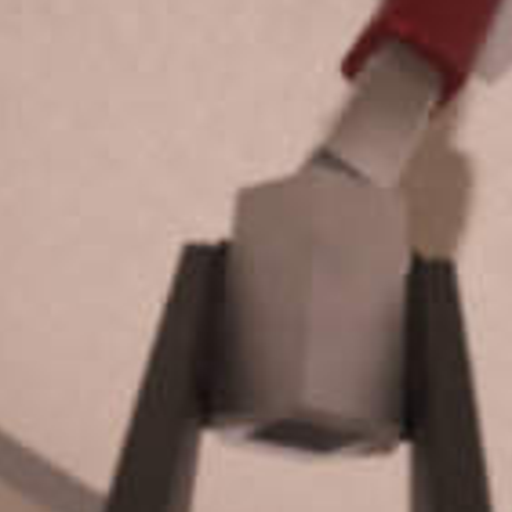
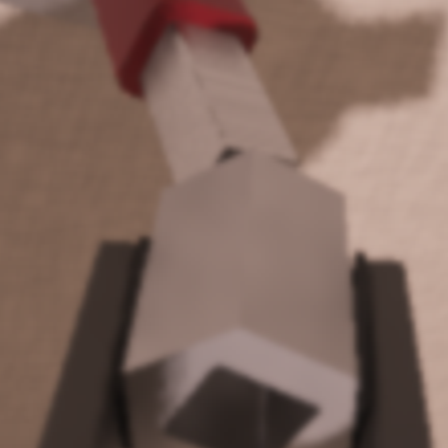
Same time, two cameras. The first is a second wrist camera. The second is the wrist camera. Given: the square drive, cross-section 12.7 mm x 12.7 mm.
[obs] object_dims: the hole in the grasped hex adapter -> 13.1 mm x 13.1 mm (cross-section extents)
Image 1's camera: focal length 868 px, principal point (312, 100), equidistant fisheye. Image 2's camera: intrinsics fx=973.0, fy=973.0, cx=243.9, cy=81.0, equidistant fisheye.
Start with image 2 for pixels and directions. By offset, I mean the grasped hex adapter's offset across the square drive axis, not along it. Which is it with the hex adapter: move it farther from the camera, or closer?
Move it closer to the camera, 1.3 mm.

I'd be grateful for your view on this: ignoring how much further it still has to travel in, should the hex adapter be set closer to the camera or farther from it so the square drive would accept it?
closer

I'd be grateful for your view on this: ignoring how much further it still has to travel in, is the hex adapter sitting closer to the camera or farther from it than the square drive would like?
farther

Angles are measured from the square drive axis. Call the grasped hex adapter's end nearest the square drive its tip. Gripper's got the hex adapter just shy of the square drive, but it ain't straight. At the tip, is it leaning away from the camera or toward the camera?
Away

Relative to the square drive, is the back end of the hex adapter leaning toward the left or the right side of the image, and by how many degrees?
Toward the left side, 16 degrees

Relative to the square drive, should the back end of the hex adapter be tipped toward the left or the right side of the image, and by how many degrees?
Toward the right side, 16 degrees

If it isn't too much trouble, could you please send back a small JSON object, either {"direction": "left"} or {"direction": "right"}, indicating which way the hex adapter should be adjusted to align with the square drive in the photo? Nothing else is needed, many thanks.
{"direction": "right"}

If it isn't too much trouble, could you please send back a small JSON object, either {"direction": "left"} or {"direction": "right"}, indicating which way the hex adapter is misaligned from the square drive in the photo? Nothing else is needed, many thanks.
{"direction": "left"}
